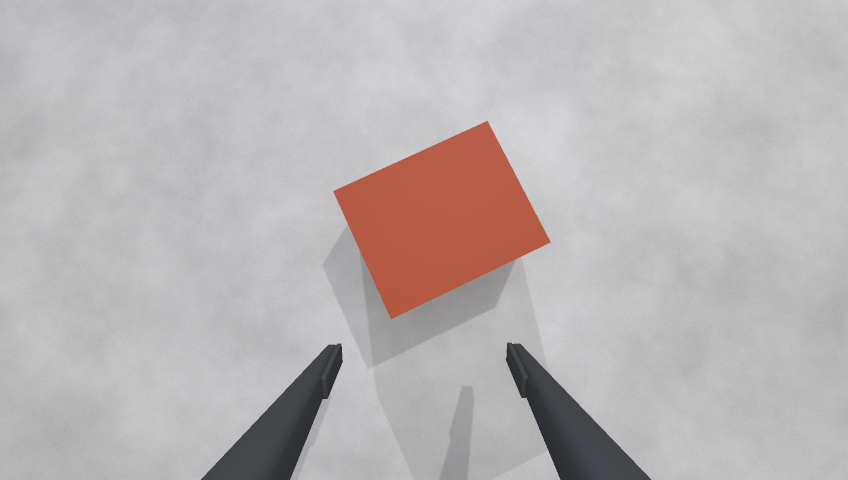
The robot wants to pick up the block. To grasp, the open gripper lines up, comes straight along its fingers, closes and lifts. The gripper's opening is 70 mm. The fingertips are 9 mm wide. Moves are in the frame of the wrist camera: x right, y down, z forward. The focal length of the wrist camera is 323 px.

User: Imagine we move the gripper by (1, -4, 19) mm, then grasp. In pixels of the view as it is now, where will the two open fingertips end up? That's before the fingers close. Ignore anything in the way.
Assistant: (355, 331) and (499, 330)

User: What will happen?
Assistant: The fingers miss it, and close on air.

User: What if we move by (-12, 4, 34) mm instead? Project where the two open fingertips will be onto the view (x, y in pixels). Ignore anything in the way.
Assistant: (336, 337) and (468, 336)

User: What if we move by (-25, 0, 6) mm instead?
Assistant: (288, 347) and (445, 347)

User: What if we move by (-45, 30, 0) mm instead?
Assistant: (236, 421) and (400, 420)

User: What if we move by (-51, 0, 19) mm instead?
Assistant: (248, 338) and (392, 337)
